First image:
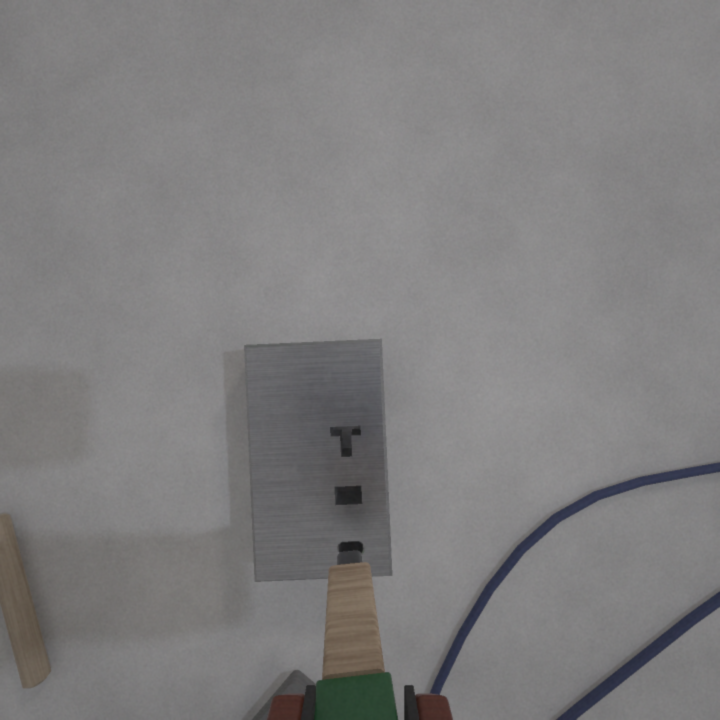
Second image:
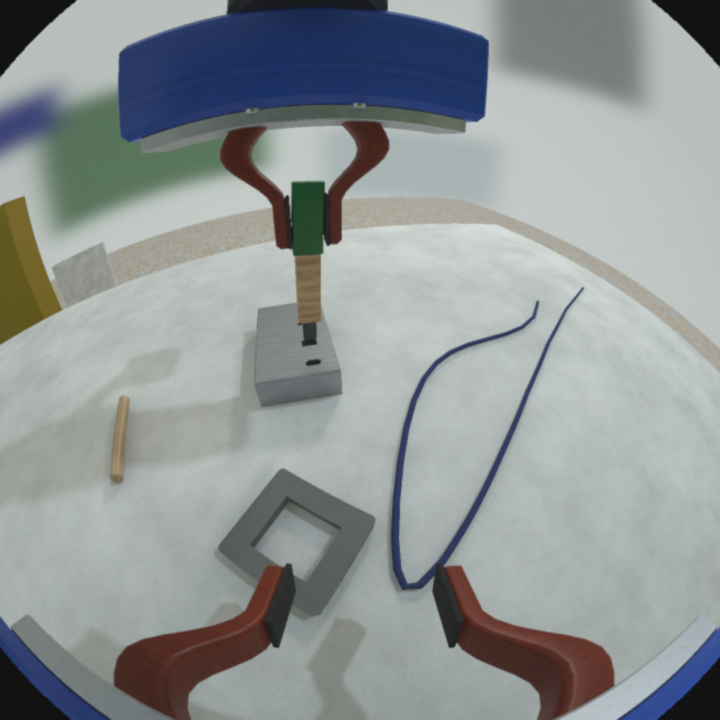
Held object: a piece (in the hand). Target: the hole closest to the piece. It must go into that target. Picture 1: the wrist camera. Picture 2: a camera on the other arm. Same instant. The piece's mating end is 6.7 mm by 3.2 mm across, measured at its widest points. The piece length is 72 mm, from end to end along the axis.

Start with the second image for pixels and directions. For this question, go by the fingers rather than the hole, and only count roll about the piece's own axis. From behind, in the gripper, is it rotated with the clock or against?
against

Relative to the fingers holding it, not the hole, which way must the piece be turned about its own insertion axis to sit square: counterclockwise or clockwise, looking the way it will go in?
Clockwise

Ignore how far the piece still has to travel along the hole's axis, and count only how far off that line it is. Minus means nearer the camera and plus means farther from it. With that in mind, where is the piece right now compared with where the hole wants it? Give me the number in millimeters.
+4.0 mm

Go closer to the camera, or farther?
Closer.

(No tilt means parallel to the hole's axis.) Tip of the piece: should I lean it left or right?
Right.

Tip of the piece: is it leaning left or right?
Left.
